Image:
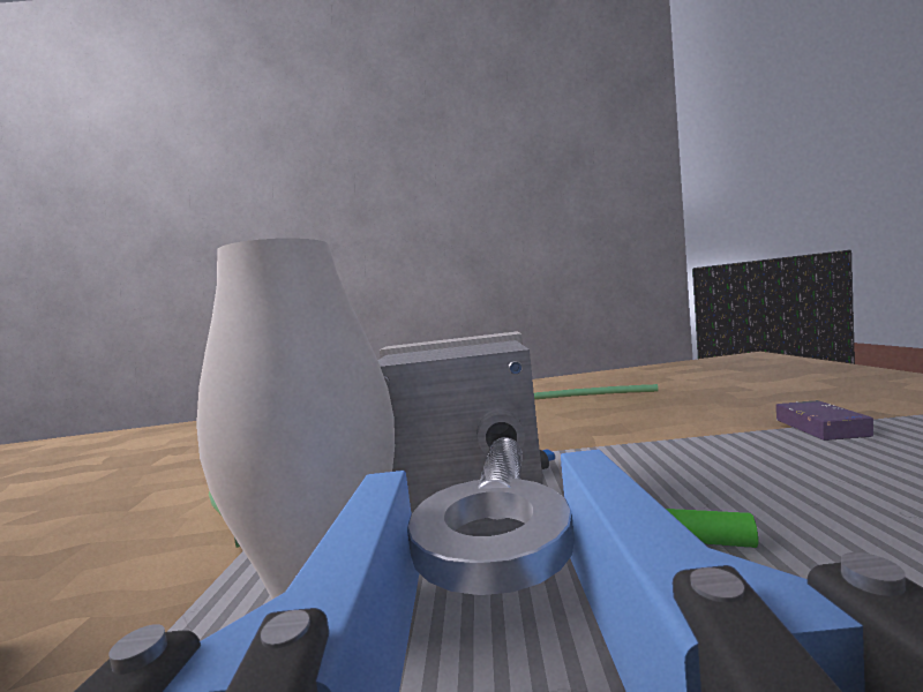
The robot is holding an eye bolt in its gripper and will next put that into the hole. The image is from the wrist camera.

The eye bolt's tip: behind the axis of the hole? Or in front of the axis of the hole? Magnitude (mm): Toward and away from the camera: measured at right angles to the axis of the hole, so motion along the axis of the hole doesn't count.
0 mm

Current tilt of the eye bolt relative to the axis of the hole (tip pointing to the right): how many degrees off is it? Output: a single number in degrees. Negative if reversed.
+10

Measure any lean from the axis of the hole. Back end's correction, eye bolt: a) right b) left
a
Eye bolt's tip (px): (505, 452)
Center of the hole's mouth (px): (501, 437)
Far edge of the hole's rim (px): (505, 452)
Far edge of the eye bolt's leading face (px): (509, 468)
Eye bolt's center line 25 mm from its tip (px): (497, 490)
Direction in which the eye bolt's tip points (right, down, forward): [0.18, -0.12, 0.98]
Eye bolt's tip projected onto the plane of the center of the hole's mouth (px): (501, 437)
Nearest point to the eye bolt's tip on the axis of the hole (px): (505, 452)
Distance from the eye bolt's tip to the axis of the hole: 0 mm
